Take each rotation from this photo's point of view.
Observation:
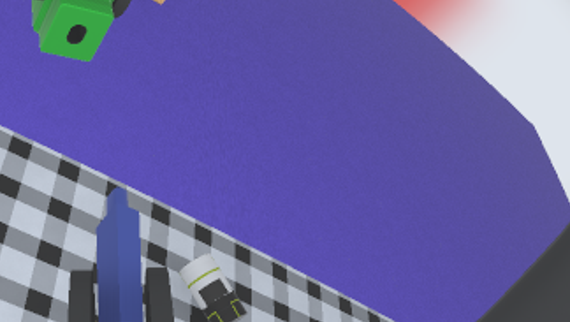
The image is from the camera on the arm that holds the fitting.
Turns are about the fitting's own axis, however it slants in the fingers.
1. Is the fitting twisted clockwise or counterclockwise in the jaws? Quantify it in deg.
31° clockwise

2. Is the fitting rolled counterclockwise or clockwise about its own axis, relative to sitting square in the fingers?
Clockwise

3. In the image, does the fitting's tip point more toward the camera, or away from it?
Away
